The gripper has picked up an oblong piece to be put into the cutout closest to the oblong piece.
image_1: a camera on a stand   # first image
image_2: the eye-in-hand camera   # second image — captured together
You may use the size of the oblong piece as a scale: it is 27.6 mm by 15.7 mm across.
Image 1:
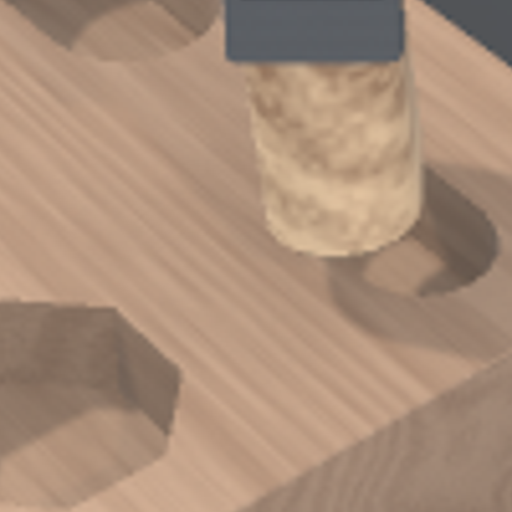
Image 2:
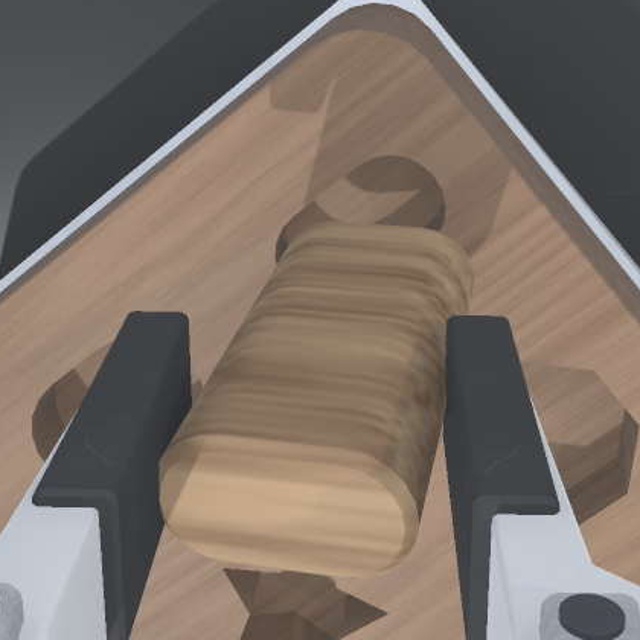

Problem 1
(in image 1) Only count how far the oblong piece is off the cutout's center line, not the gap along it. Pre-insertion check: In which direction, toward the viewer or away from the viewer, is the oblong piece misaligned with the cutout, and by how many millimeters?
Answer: Toward the viewer, 3 mm
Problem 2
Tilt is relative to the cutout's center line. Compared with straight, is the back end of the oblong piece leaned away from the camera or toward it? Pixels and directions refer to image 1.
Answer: Away from the camera
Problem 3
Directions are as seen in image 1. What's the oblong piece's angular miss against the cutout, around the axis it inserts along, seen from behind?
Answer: 40 degrees clockwise
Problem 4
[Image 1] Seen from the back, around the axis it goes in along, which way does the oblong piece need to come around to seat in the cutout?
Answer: Counterclockwise
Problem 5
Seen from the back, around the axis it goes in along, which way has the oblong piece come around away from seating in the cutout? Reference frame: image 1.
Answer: Clockwise
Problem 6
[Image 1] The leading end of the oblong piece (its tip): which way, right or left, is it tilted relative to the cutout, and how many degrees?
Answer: Right, 6°
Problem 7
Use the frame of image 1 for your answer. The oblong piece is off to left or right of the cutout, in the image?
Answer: Left
